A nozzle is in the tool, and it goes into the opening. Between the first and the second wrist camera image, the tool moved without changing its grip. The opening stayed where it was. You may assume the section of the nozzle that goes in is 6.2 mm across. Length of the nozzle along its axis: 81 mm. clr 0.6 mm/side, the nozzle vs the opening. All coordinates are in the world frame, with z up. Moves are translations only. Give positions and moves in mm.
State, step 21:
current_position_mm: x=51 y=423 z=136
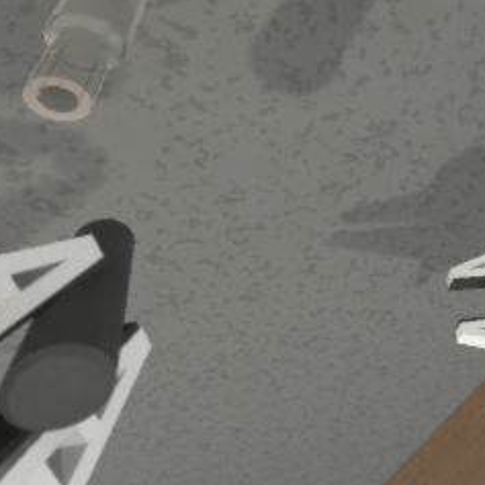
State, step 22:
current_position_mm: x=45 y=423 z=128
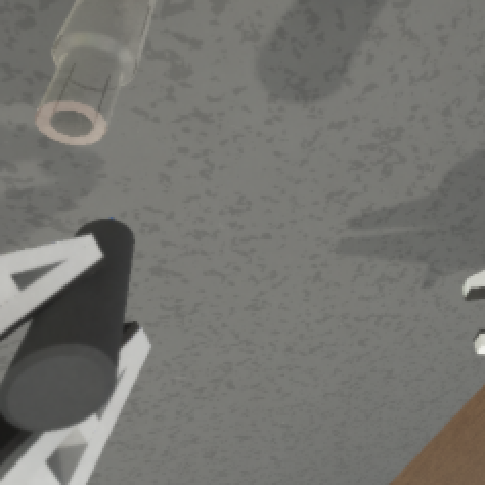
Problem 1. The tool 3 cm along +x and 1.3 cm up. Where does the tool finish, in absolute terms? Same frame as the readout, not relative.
x=75 y=423 z=141
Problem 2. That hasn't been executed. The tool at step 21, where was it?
x=51 y=423 z=136
